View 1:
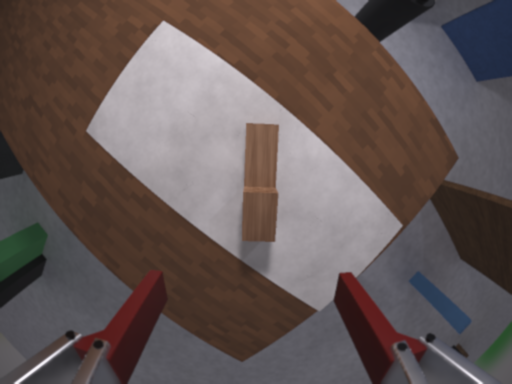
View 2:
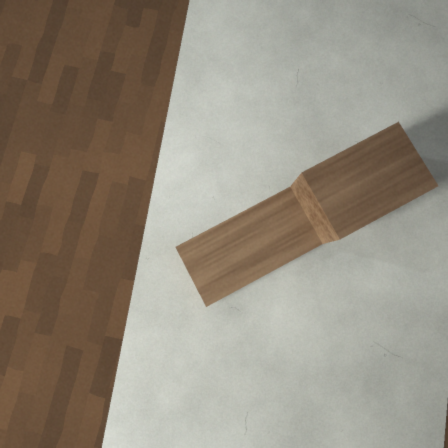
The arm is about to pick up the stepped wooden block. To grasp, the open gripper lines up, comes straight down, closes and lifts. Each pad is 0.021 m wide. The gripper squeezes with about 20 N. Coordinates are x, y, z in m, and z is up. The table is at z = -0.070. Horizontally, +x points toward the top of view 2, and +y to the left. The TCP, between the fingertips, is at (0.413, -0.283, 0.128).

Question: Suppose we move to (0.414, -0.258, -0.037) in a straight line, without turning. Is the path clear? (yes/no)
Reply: yes
